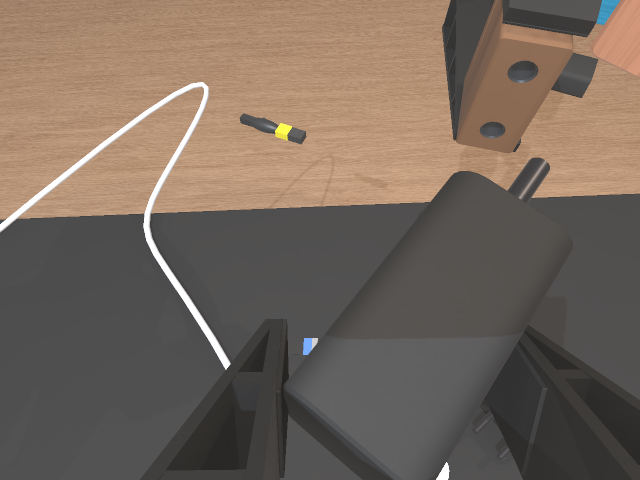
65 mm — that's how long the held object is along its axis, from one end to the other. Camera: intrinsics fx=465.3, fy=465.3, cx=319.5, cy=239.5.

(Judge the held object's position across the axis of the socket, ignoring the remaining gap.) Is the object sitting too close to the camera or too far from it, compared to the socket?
Too far

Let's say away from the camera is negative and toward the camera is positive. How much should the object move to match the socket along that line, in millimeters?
+3.9 mm

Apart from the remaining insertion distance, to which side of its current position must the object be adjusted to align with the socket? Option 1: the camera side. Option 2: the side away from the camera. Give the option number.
1

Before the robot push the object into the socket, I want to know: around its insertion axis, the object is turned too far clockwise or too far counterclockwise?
Too far clockwise

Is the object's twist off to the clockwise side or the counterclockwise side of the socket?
clockwise

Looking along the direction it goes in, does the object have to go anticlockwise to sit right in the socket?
Yes

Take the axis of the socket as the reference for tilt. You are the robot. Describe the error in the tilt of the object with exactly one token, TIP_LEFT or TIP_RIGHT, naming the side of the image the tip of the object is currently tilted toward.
TIP_RIGHT

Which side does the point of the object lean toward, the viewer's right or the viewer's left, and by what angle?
The viewer's right, 23°

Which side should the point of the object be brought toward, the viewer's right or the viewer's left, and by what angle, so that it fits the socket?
The viewer's left, 23°

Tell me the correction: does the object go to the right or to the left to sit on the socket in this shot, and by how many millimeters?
To the left, 3.7 millimeters

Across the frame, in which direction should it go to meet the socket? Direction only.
left

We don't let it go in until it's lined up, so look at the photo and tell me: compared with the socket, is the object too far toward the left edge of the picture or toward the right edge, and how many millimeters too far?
Toward the right edge, 3.7 mm

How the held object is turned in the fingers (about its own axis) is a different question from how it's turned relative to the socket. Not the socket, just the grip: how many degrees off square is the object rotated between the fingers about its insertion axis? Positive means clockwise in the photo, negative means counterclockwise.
4°

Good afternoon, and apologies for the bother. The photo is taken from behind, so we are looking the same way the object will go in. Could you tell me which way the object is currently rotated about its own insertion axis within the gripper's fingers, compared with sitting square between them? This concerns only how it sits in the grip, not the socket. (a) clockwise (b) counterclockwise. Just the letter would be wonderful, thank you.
a

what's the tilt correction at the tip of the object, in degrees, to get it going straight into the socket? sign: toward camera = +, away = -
+9°

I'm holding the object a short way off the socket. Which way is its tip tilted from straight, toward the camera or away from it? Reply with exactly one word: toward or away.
away
